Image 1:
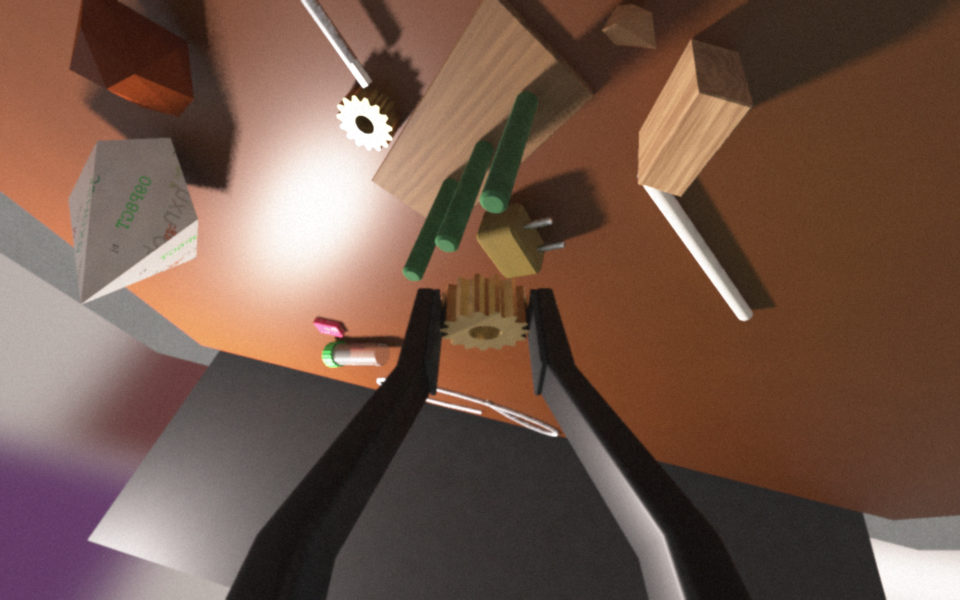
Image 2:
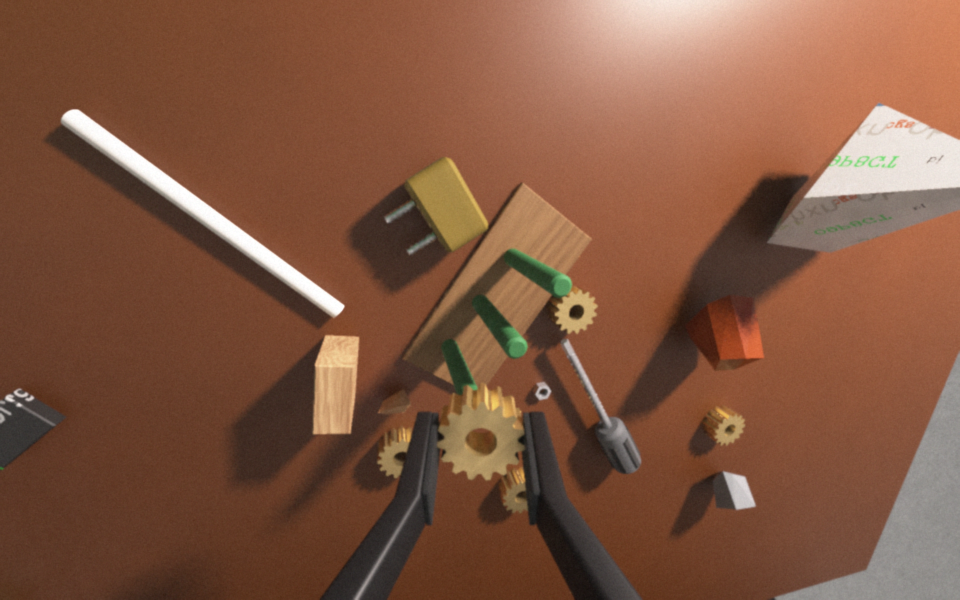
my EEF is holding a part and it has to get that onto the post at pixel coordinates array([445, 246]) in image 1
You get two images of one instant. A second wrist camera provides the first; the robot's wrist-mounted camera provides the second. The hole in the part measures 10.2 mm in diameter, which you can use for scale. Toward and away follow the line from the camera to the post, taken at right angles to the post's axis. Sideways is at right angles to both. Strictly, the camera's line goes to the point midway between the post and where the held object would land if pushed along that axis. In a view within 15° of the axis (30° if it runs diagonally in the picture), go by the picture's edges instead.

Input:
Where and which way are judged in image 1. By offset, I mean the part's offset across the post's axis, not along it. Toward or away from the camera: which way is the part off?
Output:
Toward the camera

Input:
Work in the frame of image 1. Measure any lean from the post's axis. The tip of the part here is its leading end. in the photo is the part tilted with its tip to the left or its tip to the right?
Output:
left

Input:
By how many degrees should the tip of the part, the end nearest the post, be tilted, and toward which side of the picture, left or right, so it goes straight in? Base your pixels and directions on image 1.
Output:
14.3° to the right

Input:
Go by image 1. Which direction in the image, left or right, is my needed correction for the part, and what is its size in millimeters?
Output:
Left, 19 mm
